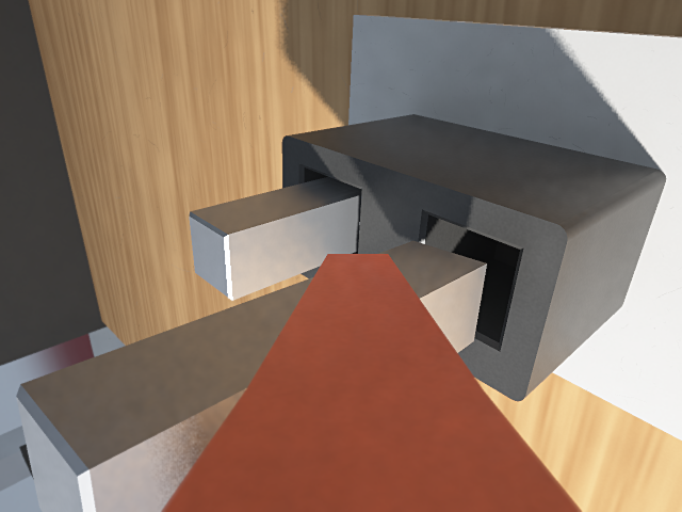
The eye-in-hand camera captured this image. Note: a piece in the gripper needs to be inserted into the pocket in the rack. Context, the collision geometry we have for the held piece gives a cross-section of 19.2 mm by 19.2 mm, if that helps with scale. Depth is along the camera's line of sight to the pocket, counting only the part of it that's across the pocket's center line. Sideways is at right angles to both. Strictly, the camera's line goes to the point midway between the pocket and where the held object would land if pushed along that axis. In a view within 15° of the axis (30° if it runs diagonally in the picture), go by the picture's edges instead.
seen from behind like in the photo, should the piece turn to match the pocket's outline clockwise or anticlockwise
clockwise
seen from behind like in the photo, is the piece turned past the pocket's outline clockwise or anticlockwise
anticlockwise
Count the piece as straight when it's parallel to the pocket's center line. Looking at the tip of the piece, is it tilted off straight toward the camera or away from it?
Away
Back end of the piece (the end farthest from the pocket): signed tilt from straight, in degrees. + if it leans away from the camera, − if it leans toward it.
-6°
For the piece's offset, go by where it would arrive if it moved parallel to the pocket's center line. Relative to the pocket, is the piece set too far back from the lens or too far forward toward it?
Too far forward toward the lens, 4.3 mm.
